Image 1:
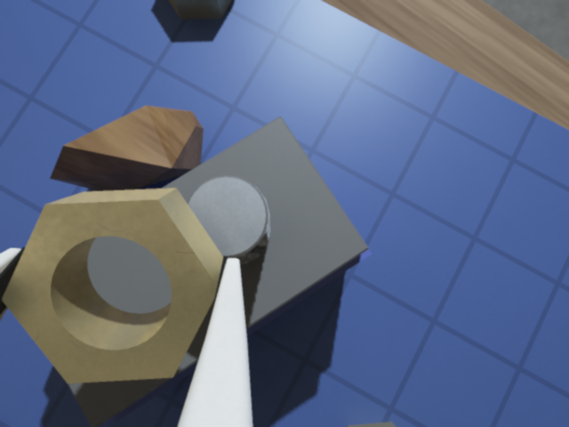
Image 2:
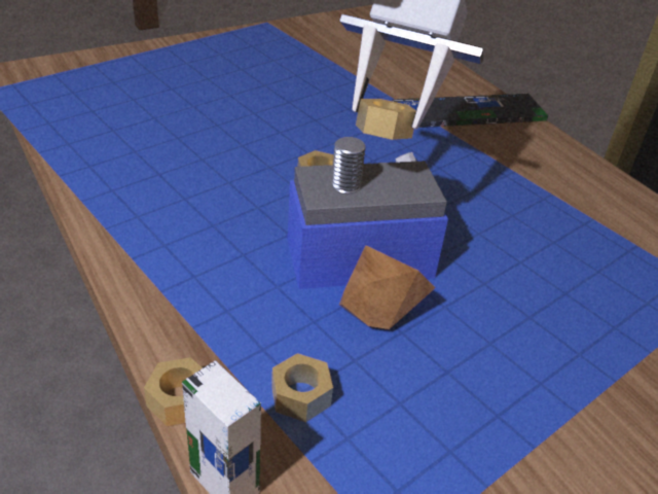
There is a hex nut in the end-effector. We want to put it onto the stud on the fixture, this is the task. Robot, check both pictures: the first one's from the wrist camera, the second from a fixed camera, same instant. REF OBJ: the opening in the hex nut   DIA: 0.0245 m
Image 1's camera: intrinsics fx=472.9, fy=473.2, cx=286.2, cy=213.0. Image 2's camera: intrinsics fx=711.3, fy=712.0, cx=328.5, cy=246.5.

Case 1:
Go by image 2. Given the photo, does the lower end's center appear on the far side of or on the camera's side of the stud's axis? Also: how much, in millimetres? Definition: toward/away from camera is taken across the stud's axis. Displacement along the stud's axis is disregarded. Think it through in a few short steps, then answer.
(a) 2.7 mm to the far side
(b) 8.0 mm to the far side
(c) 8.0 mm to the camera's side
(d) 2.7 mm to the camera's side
Lower end at [383, 131], stud at [350, 144]
Gap along the axis ≈ 9.3 mm
Pushed straight on, it lands at [382, 142]
Its miss has a component of 5.5 px away from the camera
Scale that way ≈ 0.69 px/mm
Offset = 5.5 / 0.69 = 8.0 mm
So: b
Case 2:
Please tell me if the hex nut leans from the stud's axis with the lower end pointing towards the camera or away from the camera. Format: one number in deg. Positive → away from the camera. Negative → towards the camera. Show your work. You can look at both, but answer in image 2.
If it were straight, the hex nut would be seen about 60° from end-on
It's seen about 78° from end-on
Its upper end leans 78 - 60 = 18° away from the camera, so its lower end points towards the camera
So: -18
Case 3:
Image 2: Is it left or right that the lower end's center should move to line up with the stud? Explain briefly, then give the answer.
Lower end at [383, 131], stud at [350, 144]
Gap along the axis ≈ 9.3 mm
Pushed straight on, it lands at [382, 142]
Its miss has a component of 31.2 px right
Scale that way ≈ 1.32 px/mm
Offset = 31.2 / 1.32 = 23.6 mm
So: Left
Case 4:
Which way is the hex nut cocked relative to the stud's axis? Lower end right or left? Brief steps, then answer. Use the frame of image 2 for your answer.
Lower end at [383, 131]
20 mm back along its center line: [388, 105]
If it were straight, that would be at [386, 108]
The difference has a component of 1.8 px right
At about 1.35 px/mm, that's 1.8 / 1.35 = 1.3 mm
Its upper end leans asin(1.3 / 20) = 4° that way, so its lower end points left
So: Left
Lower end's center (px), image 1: [137, 266]
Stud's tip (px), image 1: [225, 215]
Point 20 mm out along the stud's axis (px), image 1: [217, 203]
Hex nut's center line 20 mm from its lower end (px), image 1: [112, 293]
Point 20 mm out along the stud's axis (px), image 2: [352, 121]
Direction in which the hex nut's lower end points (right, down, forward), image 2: [-0.16, 0.91, 0.37]
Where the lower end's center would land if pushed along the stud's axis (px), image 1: [147, 267]
